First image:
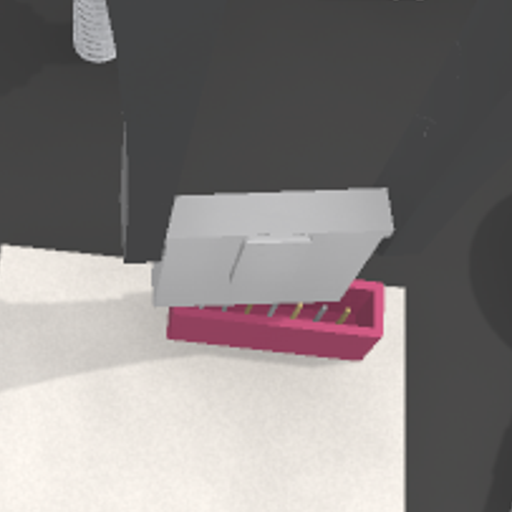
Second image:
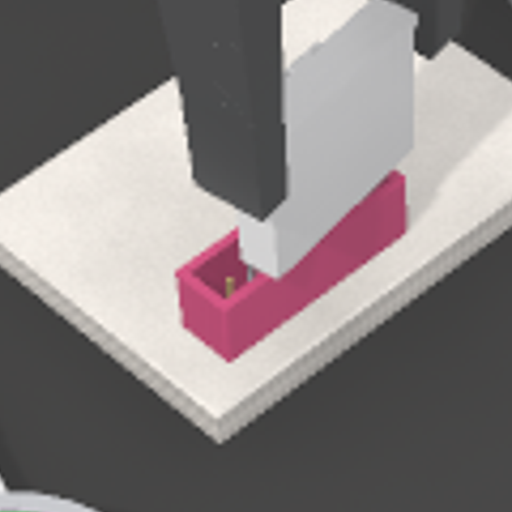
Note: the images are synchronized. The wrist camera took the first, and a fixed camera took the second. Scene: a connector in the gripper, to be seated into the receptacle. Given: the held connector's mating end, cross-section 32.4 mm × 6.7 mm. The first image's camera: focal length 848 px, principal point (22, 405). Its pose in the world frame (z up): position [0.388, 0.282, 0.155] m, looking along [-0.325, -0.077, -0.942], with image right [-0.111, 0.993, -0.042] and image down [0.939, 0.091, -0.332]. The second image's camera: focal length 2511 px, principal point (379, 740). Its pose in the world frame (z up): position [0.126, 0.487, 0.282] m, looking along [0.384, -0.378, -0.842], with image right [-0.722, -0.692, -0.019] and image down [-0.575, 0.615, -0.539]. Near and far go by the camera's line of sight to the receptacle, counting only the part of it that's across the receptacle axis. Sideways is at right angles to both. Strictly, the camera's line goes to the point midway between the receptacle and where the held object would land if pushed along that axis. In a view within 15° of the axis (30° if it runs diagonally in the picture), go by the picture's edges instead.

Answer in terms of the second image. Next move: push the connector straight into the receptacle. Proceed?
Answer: Not yet. Roll the connector 9° clockwise, as seen from its top. Move the connector 5.5 mm to the left and 3.3 mm nearer to the camera. Then slide it straight in.
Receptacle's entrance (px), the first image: (278, 298)
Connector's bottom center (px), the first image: (243, 287)
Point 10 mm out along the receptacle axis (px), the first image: (293, 271)
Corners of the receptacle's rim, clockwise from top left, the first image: (186, 269), (374, 290), (373, 328), (183, 306)
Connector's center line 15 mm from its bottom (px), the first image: (261, 245)
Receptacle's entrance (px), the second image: (292, 225)
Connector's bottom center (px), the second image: (329, 205)
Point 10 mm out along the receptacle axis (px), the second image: (288, 174)
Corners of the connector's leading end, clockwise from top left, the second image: (241, 261), (377, 131), (414, 150), (278, 281)
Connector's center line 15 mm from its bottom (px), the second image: (325, 126)
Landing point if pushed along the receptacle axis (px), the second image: (329, 206)
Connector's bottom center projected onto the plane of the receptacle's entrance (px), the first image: (243, 288)
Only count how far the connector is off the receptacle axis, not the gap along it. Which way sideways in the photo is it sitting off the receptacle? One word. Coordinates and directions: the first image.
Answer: left
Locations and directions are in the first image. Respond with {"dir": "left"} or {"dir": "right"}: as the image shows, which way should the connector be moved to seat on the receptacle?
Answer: {"dir": "right"}
